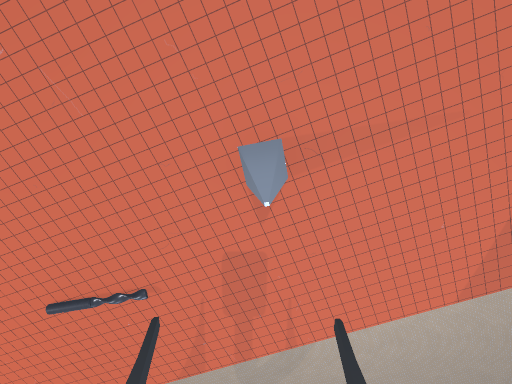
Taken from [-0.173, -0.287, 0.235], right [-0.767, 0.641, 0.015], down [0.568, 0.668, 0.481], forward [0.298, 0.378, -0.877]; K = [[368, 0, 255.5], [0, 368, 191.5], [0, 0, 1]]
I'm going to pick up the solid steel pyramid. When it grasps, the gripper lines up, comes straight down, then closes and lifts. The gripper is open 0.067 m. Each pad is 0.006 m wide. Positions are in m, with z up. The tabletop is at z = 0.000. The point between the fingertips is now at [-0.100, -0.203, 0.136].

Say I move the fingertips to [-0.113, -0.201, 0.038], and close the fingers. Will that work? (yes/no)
yes
